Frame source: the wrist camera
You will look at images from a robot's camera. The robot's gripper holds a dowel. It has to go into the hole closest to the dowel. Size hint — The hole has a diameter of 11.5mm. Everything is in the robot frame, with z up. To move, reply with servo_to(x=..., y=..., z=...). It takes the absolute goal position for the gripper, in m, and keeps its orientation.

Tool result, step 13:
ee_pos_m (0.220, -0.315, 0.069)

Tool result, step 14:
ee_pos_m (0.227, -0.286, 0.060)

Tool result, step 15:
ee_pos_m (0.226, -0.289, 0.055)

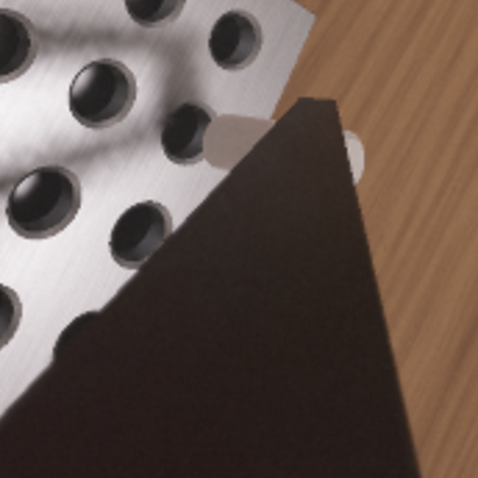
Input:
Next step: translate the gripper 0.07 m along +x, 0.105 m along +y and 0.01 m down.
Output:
servo_to(x=0.296, y=-0.184, z=0.045)

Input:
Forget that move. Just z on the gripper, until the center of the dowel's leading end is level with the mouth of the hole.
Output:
servo_to(x=0.226, y=-0.289, z=0.043)
